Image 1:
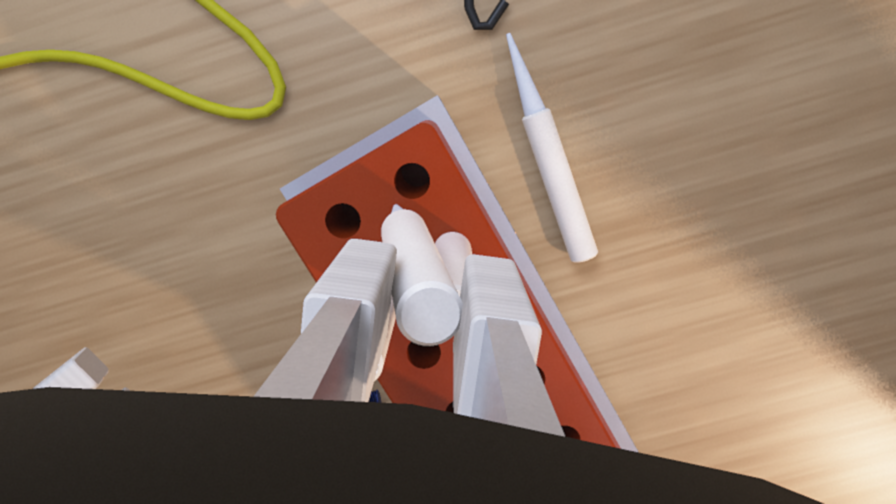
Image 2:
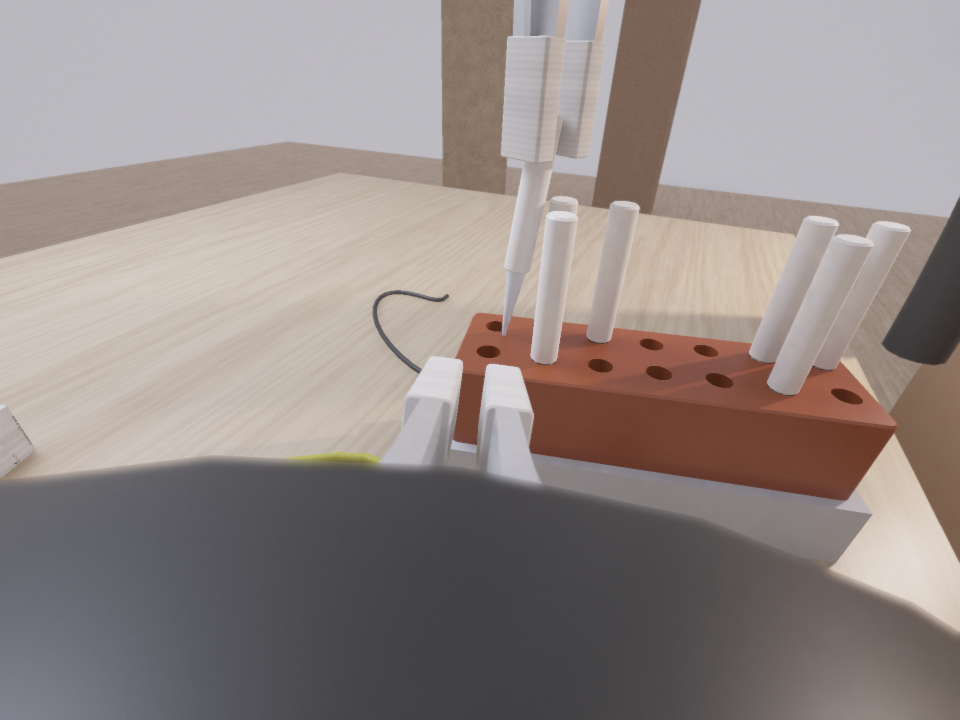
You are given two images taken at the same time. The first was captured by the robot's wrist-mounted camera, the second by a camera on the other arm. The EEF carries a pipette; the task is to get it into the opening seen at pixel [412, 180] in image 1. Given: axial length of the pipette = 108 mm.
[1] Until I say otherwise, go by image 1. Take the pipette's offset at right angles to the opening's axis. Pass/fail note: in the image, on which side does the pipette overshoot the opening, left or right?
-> Left

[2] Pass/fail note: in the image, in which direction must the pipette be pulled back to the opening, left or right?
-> Right

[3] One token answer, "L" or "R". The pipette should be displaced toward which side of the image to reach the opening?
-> R

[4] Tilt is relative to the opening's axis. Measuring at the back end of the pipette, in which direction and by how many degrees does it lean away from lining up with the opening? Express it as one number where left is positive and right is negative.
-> -8°

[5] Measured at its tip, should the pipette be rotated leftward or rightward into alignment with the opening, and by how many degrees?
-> Rightward, 8°

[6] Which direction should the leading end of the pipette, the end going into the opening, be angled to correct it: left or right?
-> right

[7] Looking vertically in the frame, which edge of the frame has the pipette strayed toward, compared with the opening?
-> The bottom edge

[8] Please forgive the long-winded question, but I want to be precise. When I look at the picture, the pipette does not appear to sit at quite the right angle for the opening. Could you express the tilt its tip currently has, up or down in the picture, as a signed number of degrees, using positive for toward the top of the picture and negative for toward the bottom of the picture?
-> +3°

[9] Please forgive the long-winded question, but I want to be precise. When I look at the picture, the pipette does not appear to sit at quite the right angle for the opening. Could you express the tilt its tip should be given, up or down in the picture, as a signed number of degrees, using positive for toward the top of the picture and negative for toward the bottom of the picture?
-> -3°

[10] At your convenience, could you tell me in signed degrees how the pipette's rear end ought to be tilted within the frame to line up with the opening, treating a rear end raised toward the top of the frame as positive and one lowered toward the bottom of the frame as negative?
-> +3°
